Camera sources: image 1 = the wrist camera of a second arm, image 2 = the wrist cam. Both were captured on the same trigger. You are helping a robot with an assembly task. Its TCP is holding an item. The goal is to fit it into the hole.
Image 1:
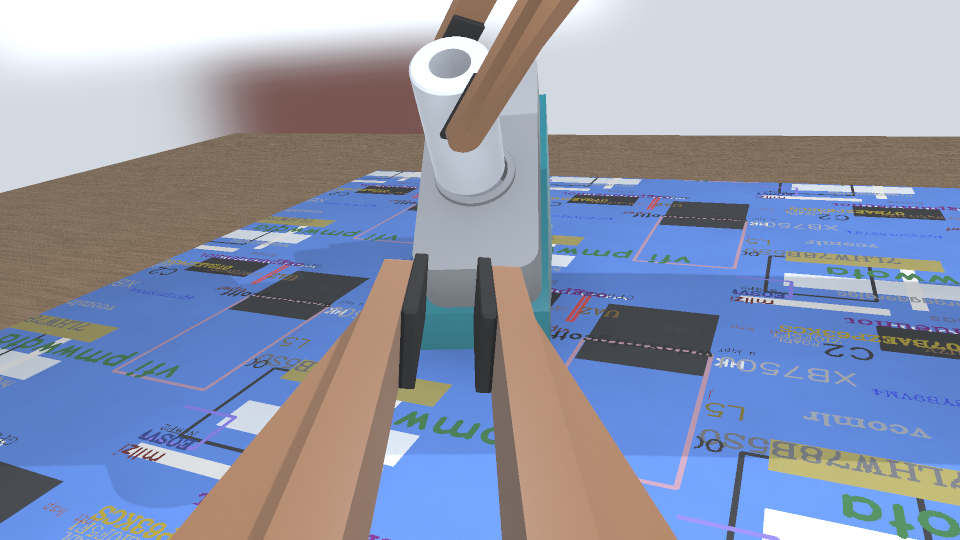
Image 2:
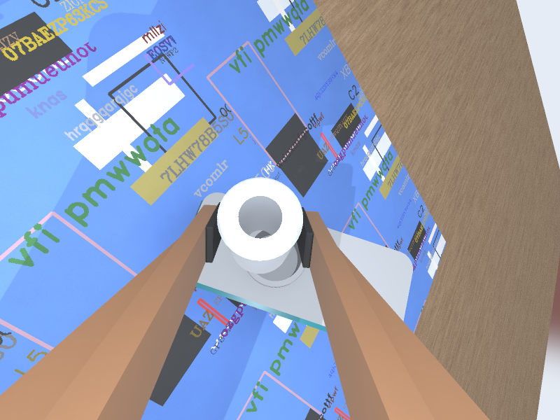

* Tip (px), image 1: (469, 166)
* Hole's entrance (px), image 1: (474, 170)
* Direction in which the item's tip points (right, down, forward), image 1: [0.11, 0.52, 0.84]
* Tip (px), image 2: (260, 244)
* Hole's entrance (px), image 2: (275, 253)
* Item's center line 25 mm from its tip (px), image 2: (260, 234)
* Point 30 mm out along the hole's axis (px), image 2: (279, 243)
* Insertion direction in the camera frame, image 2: [-0.05, 0.28, 0.96]
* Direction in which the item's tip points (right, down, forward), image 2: [-0.04, 0.28, 0.96]
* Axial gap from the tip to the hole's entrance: 12 mm
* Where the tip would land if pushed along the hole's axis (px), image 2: (260, 248)
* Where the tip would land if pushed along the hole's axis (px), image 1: (473, 186)
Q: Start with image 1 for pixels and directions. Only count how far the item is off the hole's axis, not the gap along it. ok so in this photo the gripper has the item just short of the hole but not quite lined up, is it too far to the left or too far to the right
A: too far to the left
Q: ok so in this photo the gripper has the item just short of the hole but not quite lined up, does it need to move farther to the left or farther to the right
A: farther to the right
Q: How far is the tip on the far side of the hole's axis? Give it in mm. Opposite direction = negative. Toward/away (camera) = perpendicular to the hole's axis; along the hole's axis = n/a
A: -8
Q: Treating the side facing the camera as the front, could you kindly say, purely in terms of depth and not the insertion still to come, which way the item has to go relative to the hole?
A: Toward the back
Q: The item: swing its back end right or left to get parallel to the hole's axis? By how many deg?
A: 0°
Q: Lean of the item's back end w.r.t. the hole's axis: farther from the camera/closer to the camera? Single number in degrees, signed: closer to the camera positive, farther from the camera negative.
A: 0
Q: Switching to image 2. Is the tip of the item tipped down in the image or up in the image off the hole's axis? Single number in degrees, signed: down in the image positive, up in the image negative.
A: 0
